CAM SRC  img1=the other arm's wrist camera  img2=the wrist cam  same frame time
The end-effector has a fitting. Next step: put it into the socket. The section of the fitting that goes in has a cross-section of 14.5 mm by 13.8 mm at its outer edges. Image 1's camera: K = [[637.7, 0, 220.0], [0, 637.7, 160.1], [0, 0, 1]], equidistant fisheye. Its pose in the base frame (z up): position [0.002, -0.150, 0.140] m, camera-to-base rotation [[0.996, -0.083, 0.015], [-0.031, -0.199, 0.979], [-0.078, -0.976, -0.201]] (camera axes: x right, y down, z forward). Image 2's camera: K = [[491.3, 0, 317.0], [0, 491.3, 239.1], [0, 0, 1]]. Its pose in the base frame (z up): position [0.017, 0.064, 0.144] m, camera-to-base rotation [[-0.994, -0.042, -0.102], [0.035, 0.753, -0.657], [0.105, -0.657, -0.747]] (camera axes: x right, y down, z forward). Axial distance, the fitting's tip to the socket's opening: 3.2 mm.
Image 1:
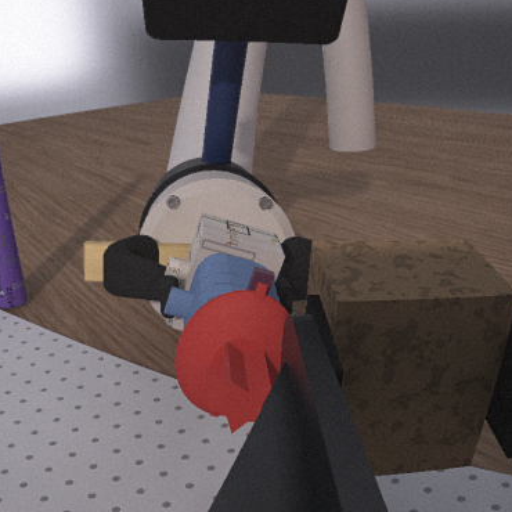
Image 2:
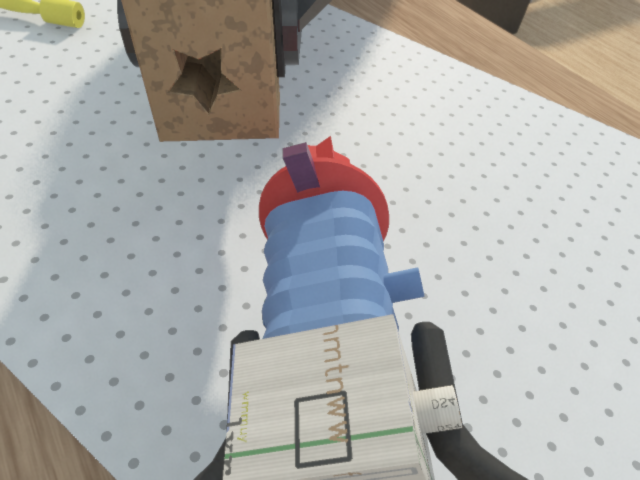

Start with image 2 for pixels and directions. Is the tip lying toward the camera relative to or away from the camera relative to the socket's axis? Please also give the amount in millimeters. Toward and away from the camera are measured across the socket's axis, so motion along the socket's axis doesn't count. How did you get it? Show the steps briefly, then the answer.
Image 2: tip at (320, 157), socket at (202, 80)
Image 1: tip at (242, 407), socket at (384, 333)
Let g be the gap along the axis, d the offset away from image 2's camera, and s the offset to the right in image 2
s ≈ 29.7 mm
In image 2 it looks 8.7 mm out along the axis: 0.47 g + 0.85 d - 0.23 s = 8.7
In image 1 it looks -1.2 mm out along the axis: 0.59 g - 0.75 d + 0.31 s = -1.2
Solving: g = 3.3 mm, d = 16.5 mm
Answer: 16.5 mm away
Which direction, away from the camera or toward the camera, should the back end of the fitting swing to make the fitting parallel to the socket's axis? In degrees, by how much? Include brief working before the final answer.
Tip at (320, 157)
50 mm back along its center line: (332, 324)
If it were straight, that would be at (333, 313)
The difference has a component of 11.4 px away from the camera
At about 3.33 px/mm, that's 11.4 / 3.33 = 3.4 mm
Its back end leans asin(3.4 / 50) = 4° that way, so its tip points toward the camera
Answer: 4° toward
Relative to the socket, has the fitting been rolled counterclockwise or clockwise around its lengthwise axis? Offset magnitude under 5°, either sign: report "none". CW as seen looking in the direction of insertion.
Counterclockwise
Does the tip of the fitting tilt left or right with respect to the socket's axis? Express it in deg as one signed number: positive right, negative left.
-1
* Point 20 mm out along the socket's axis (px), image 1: (361, 287)
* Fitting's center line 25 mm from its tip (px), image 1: (235, 351)
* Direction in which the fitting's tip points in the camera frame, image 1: [0.04, 0.21, -0.98]
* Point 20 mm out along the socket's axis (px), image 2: (190, 125)
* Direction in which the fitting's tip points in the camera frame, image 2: [-0.04, -0.74, 0.67]
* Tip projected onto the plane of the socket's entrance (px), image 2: (319, 150)
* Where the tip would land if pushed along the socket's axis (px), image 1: (243, 417)
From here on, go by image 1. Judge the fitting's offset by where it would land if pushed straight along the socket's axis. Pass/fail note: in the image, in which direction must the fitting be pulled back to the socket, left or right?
Right
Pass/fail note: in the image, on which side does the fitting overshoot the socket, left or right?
Left
